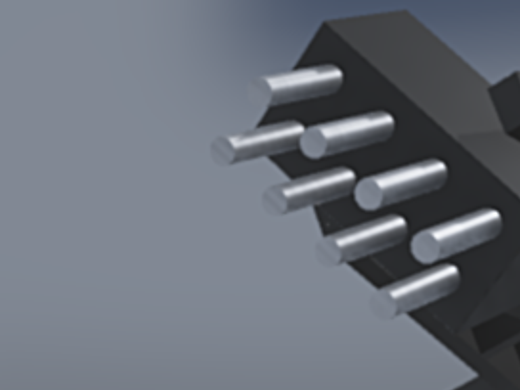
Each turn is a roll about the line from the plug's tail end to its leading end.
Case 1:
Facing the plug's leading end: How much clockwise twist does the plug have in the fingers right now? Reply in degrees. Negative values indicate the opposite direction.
-20

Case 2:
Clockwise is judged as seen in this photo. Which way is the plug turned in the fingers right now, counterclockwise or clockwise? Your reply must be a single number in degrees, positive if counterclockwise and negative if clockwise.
20

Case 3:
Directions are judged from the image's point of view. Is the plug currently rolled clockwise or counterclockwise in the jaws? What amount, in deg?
counterclockwise, 20°
